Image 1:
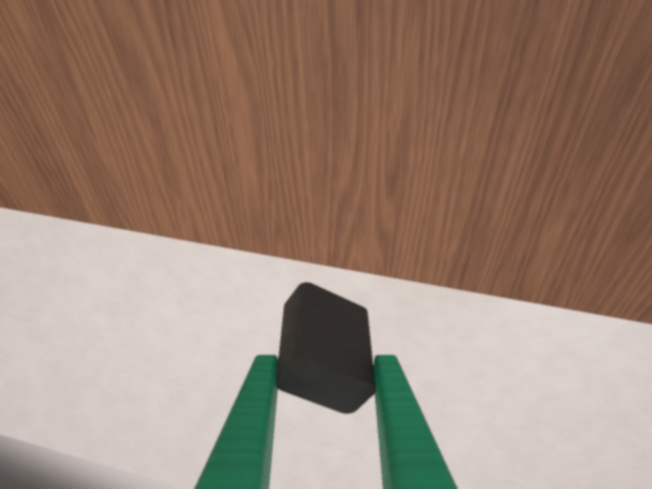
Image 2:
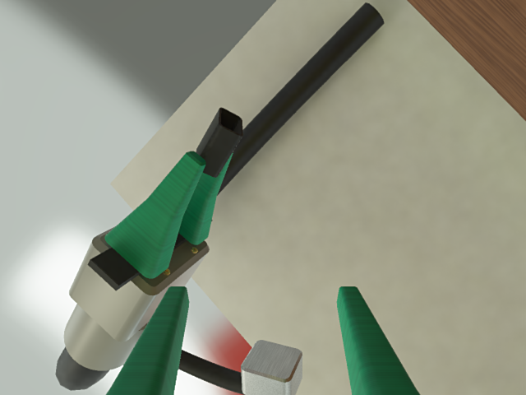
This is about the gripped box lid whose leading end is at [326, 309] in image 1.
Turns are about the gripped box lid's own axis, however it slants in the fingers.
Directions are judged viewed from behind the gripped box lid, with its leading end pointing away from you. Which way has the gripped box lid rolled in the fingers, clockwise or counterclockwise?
Clockwise
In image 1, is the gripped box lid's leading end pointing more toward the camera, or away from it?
Away
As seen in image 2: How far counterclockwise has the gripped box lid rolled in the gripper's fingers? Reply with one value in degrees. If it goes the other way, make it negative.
31
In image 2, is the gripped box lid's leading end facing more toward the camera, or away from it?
Toward
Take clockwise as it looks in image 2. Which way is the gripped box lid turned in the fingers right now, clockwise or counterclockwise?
Counterclockwise
